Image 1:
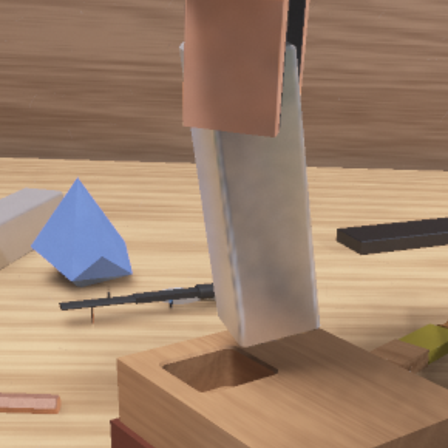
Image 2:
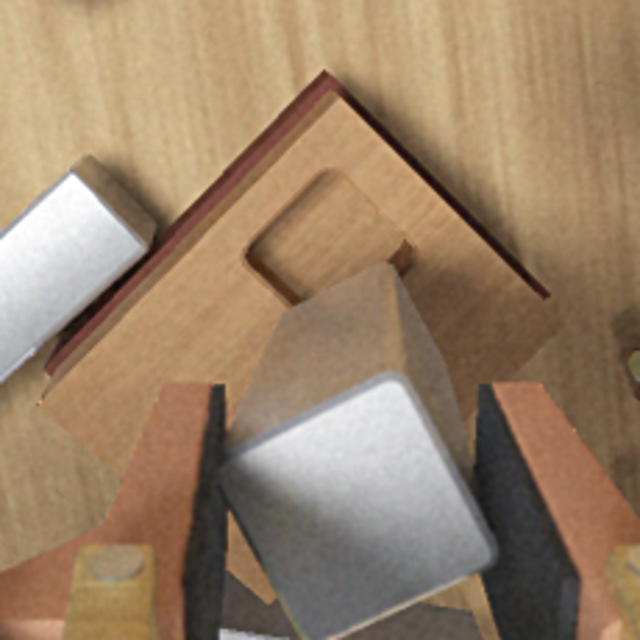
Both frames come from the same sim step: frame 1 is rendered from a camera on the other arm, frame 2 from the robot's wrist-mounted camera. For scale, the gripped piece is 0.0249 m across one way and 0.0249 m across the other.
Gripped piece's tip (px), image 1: (268, 322)
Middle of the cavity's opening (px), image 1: (218, 367)
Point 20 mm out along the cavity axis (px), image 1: (218, 304)
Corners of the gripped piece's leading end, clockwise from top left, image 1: (220, 316), (290, 299), (318, 329), (244, 349)
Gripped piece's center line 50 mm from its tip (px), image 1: (249, 161)
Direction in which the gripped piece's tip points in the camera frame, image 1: [0.06, 0.88, 0.48]
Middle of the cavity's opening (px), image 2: (329, 255)
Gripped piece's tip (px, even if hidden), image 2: (361, 343)
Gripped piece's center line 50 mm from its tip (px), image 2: (357, 425)
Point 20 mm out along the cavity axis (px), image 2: (338, 281)
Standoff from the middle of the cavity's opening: 13.5 mm
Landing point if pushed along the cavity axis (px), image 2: (354, 322)
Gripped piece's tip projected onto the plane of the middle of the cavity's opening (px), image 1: (267, 364)

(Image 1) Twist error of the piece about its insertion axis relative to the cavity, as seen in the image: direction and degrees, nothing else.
clockwise 17°

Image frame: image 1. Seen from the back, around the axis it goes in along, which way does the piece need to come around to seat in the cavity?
Counterclockwise

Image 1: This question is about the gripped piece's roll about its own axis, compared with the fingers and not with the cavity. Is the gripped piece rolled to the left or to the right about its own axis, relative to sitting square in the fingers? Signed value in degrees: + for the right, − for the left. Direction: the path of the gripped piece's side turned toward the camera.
28

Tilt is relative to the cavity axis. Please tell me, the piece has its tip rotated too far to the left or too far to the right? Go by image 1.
Too far to the right.

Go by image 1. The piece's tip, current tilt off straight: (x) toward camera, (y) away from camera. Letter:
y

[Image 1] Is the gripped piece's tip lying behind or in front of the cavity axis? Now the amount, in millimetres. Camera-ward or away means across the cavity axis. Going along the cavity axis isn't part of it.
Behind, 2.4 mm

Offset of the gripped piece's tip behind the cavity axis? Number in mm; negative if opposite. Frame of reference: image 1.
2.4
